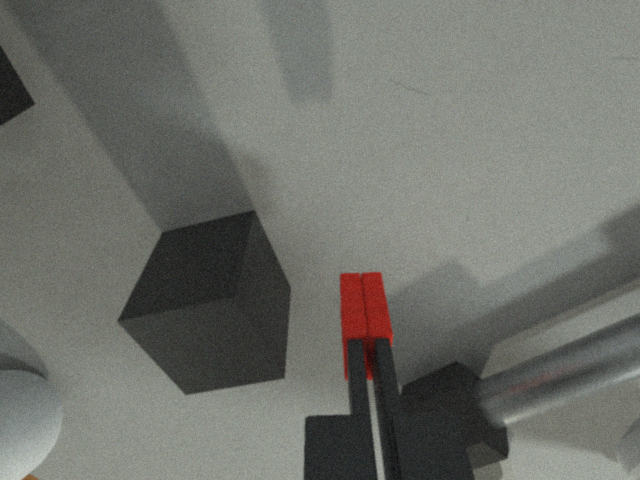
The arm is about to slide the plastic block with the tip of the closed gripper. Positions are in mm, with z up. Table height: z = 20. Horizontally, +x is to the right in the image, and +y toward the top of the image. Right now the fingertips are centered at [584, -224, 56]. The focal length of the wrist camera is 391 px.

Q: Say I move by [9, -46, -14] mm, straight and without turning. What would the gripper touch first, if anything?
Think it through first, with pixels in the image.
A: Path of the gripper's tip: [359, 295] to [370, 343]
Height above the table: 36 mm to 22 mm
Nothing is in the way.
Answer: Nothing
